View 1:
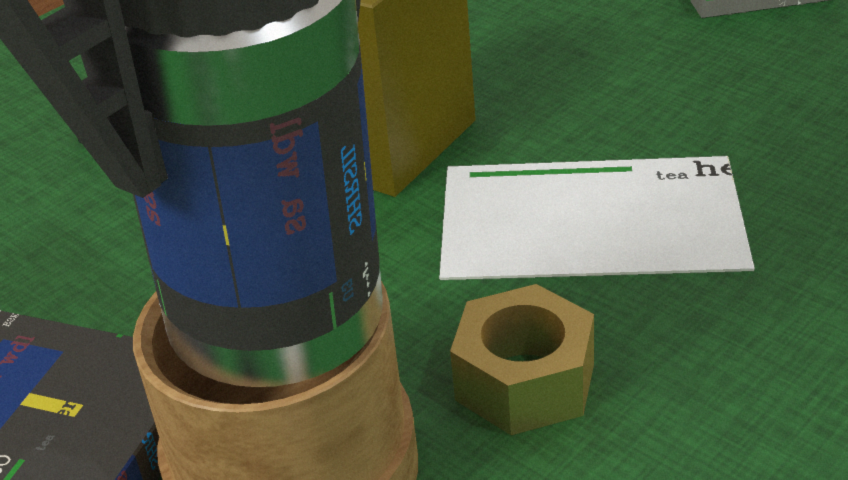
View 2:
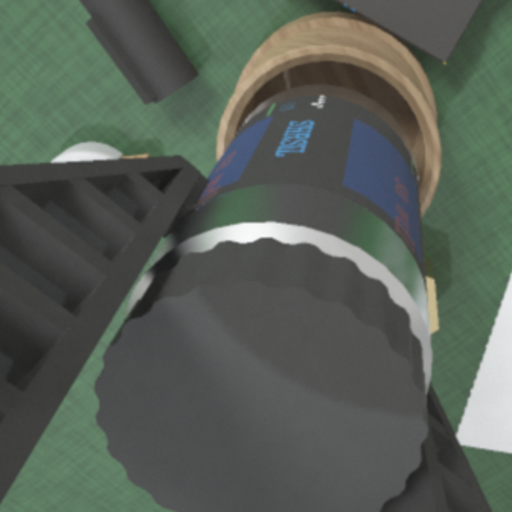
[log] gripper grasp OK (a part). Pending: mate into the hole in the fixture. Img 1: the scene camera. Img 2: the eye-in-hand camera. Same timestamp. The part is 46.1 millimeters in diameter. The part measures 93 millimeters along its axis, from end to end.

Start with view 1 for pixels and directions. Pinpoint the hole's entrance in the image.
(261, 317)
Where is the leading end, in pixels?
(275, 315)
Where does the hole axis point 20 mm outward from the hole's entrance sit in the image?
(245, 244)
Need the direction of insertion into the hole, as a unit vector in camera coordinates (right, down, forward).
[0.08, 0.79, 0.61]
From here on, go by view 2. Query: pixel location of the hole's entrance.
(329, 162)
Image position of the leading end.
(324, 176)
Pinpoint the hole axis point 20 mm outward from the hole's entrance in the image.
(325, 190)
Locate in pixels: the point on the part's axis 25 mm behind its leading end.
(313, 217)
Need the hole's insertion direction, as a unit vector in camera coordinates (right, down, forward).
[-0.01, -0.47, 0.88]
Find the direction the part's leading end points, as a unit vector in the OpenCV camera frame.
[0.03, -0.50, 0.87]
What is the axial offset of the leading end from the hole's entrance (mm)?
1.2
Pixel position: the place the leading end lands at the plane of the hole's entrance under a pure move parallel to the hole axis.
(324, 175)
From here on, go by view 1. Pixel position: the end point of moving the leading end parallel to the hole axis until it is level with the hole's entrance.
(276, 319)
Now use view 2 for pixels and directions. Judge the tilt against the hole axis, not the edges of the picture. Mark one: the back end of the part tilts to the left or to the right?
left
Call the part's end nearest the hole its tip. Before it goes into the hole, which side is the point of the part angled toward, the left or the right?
It's angled toward the right.
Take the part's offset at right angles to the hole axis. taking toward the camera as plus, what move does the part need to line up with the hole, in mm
+3.4 mm
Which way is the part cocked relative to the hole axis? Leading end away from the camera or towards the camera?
towards
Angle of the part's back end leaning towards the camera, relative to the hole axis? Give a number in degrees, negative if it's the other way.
-2
